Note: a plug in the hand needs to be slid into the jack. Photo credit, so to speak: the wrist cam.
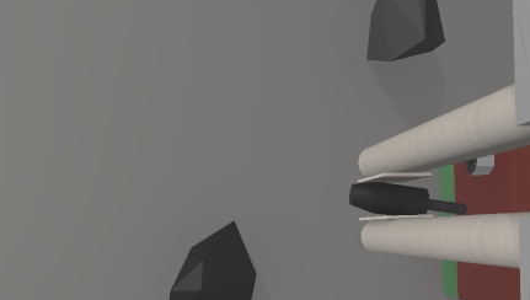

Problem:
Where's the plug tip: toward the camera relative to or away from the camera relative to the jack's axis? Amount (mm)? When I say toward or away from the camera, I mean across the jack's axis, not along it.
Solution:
13.2 mm toward

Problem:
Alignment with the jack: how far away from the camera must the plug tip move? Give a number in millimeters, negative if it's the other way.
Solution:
13.2

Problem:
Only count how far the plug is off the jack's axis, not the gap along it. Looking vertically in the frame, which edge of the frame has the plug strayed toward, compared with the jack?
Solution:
The bottom edge

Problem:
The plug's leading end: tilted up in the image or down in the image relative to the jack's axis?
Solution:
down

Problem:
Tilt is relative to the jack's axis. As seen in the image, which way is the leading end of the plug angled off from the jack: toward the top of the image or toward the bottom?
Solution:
bottom

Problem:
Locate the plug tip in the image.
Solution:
[465, 209]

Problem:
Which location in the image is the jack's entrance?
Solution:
[470, 160]

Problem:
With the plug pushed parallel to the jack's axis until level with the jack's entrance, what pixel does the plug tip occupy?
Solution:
[488, 208]
